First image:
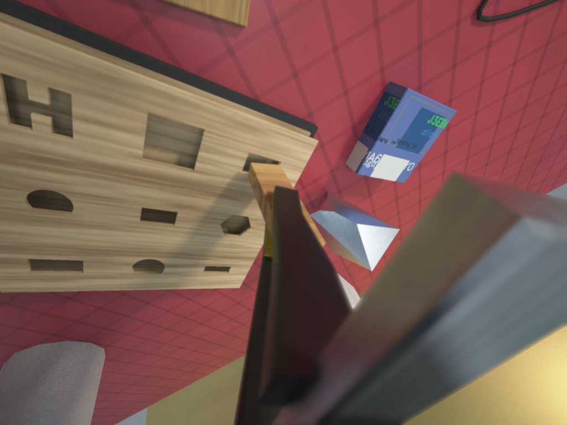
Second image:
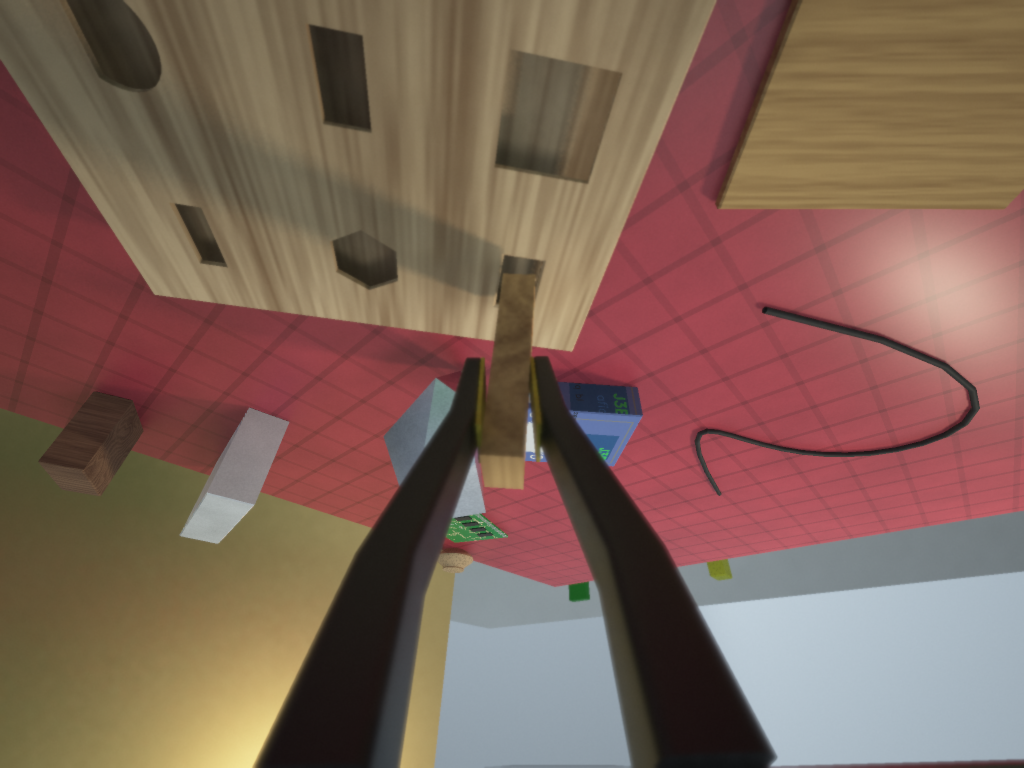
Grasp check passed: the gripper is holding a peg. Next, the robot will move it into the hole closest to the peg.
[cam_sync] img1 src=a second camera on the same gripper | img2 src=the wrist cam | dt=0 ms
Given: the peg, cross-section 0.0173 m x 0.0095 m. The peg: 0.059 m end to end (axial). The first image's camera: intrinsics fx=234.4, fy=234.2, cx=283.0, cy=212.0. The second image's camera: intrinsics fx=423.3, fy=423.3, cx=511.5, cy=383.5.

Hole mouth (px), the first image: (261, 167)
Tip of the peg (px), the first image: (264, 171)
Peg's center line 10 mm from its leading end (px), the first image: (268, 181)
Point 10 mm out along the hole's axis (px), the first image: (265, 176)
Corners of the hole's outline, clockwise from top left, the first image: (249, 153), (280, 162), (272, 179), (242, 172)
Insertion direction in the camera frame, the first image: [-0.30, -0.64, 0.71]
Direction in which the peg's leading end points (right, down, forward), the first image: [-0.32, -0.67, 0.67]
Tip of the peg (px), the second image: (519, 296)
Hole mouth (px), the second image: (517, 285)
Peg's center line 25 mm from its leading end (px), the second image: (513, 358)
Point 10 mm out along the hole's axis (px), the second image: (517, 306)
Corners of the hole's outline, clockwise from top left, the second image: (503, 256), (543, 262), (530, 310), (495, 305)
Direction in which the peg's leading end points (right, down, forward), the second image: [0.07, -0.81, 0.59]
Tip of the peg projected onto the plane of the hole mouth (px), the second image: (519, 285)
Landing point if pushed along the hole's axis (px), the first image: (261, 166)
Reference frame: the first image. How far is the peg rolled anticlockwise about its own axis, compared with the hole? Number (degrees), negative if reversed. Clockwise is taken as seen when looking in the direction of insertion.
10
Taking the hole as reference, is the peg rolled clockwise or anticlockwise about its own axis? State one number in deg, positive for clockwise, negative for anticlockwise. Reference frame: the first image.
-10
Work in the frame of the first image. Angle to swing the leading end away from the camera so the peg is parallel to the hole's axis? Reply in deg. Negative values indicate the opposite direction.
3
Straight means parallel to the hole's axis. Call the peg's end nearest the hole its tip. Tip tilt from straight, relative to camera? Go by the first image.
3° toward the camera.
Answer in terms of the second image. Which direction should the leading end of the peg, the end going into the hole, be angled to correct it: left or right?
left
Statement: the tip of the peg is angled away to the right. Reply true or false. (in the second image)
true
